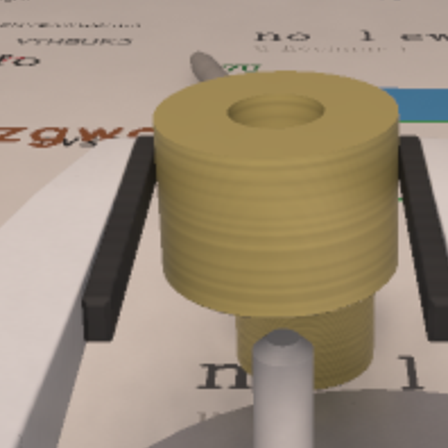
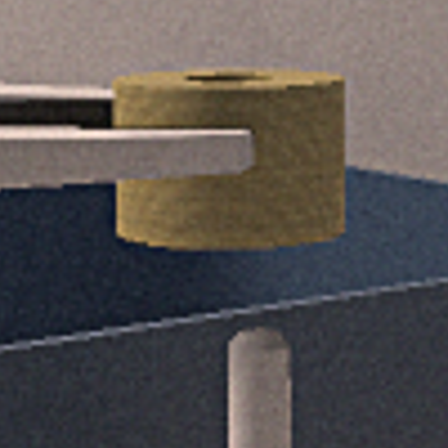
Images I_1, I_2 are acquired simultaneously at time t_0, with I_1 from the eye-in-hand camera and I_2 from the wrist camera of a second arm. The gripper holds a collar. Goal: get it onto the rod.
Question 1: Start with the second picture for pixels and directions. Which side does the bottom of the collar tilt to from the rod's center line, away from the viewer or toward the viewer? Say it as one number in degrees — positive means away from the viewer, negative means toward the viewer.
-1
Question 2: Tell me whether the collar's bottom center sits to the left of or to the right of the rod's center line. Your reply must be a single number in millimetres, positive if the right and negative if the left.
-3
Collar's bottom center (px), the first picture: (280, 259)
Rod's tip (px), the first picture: (282, 337)
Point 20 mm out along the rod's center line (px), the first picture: (282, 175)
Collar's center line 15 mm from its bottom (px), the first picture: (276, 131)
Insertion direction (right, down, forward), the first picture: [0.00, 0.95, 0.32]
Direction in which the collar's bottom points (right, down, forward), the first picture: [0.02, 0.95, 0.32]
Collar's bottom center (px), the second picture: (231, 233)
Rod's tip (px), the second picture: (258, 331)
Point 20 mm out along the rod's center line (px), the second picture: (255, 156)
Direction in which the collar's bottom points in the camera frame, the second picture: [0.01, 0.97, 0.22]
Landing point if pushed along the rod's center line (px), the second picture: (232, 331)
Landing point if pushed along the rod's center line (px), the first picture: (281, 351)
